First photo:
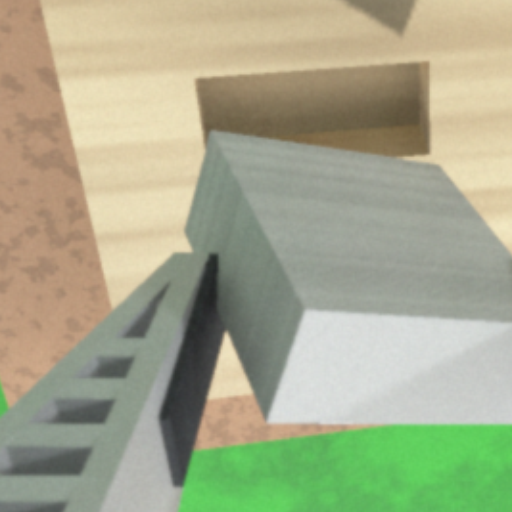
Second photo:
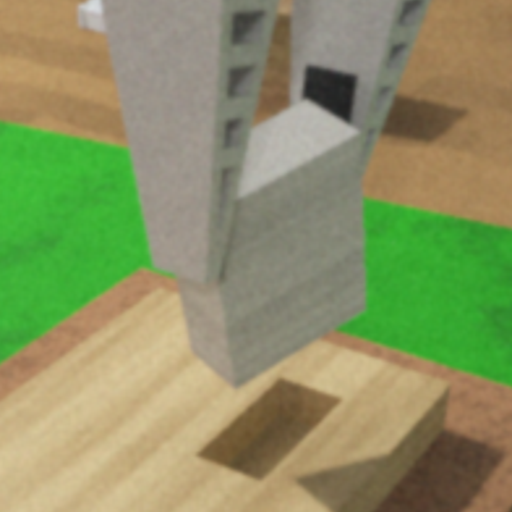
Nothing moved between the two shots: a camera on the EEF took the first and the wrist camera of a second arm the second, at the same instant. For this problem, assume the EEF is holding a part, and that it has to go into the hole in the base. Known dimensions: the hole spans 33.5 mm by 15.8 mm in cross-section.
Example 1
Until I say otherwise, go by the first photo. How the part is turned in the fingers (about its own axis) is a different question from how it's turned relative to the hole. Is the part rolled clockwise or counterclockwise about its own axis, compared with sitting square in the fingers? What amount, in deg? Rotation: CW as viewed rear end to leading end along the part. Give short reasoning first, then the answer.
Across its leading end, its midline runs from (196, 181) to (421, 209)
Square in the fingers, that would run from (194, 222) to (428, 172)
So it's rolled about 21° clockwise
Answer: clockwise, 21 deg
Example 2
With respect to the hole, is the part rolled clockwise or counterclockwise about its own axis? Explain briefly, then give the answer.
Across its leading end, its midline runs from (196, 181) to (421, 209)
Matched to the hole, that would run from (194, 222) to (428, 172)
So it's rolled about 21° clockwise
Answer: clockwise
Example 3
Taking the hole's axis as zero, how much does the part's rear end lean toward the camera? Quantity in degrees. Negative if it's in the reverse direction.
-1
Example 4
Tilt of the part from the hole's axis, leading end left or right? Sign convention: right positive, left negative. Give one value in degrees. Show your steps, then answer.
Leading end at (315, 196)
30 mm back along its center line: (397, 328)
If it were straight, that would be at (341, 338)
The difference has a component of 57.3 px right
At about 8.93 px/mm, that's 57.3 / 8.93 = 6.4 mm
Its rear end leans asin(6.4 / 30) = 12° that way, so its leading end points left
Answer: -12
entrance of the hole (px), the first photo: (317, 118)
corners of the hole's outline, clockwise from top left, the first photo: (194, 78), (429, 61), (430, 154), (208, 174)
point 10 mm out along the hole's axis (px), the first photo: (324, 152)
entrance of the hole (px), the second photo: (271, 426)
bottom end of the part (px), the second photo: (279, 330)
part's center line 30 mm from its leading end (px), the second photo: (263, 197)
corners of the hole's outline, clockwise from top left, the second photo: (194, 455), (280, 377), (343, 399), (261, 481)
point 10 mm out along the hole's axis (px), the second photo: (272, 385)
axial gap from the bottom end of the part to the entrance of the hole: 21.1 mm
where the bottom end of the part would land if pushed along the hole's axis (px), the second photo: (276, 420)
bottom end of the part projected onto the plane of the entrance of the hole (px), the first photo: (302, 120)
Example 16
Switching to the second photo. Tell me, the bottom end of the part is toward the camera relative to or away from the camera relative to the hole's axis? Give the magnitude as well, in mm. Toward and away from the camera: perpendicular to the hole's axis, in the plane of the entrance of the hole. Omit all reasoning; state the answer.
away, 2.0 mm
